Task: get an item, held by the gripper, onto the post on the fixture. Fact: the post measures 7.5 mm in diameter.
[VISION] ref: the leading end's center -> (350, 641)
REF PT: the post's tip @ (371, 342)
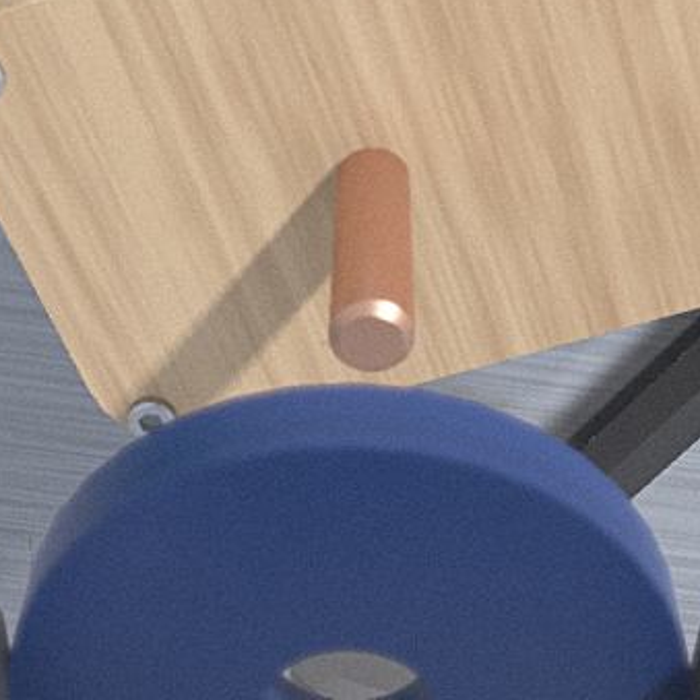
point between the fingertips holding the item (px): (349, 677)
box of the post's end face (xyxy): [339, 315, 404, 369]
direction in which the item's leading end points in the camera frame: [0.01, -0.50, 0.86]
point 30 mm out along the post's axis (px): (370, 593)
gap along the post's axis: 40.1 mm
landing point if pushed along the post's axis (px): (358, 287)

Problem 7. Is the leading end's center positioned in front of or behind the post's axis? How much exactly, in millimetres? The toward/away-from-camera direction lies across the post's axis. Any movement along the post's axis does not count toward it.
in front, 5.6 mm
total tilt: 0°
